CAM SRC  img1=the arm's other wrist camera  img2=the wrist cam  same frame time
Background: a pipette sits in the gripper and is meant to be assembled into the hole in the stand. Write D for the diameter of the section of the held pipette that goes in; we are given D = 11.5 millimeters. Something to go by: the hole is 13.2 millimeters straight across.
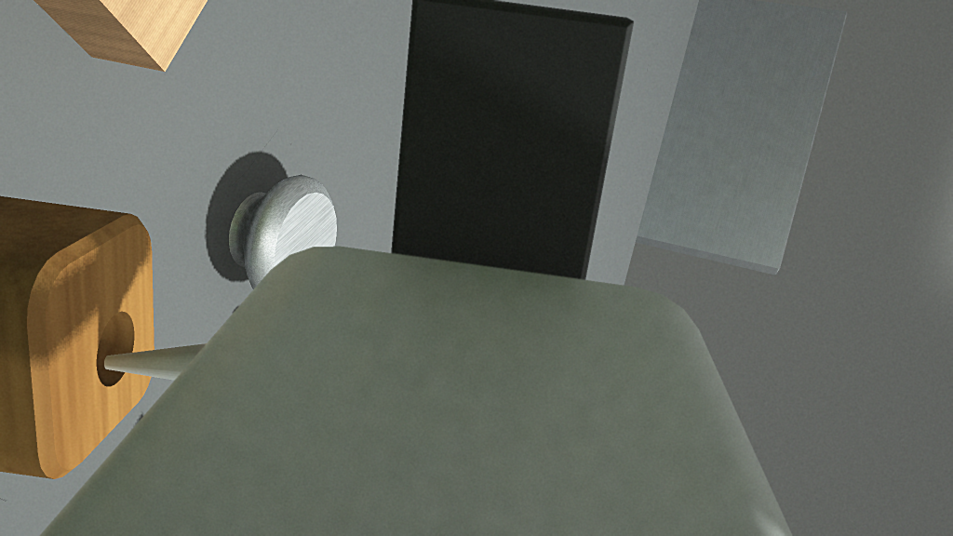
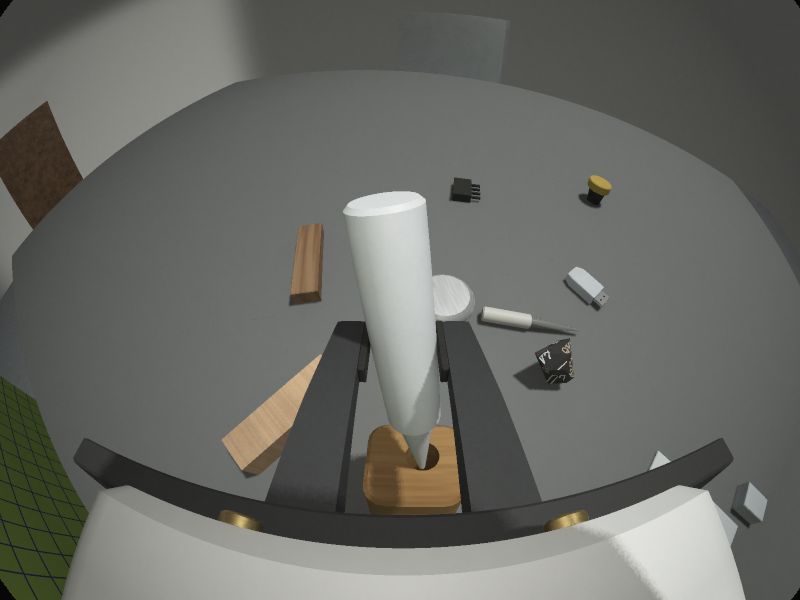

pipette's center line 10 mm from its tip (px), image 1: (166, 363)
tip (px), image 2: (422, 466)
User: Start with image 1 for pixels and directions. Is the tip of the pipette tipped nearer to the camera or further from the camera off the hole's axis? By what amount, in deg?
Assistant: further, 1 degree
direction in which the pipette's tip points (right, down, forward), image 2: [0.11, 0.86, 0.50]
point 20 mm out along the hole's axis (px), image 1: (229, 364)
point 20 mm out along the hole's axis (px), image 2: (425, 429)
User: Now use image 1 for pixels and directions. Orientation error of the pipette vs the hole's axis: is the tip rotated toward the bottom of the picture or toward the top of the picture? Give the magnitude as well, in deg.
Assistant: down, 7 degrees
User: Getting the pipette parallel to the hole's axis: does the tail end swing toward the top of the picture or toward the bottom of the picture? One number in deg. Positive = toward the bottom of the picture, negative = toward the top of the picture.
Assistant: 7
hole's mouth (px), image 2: (422, 455)
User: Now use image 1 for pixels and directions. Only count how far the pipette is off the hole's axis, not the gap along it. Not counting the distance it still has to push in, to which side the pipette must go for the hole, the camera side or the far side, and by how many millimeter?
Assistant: To the far side, 4.8 mm.
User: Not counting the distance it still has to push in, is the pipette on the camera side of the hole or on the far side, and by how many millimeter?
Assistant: On the camera side, 4.8 mm.
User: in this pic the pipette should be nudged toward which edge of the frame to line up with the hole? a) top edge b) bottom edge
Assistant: a
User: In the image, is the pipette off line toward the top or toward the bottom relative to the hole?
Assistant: Toward the bottom
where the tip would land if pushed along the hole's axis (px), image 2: (421, 467)
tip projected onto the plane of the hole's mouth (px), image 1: (100, 361)
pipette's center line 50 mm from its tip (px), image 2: (408, 376)
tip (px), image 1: (107, 362)
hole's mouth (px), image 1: (116, 348)
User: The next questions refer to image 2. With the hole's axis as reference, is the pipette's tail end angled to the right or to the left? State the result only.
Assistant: left
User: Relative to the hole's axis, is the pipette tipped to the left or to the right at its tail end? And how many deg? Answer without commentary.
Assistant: left, 7 degrees
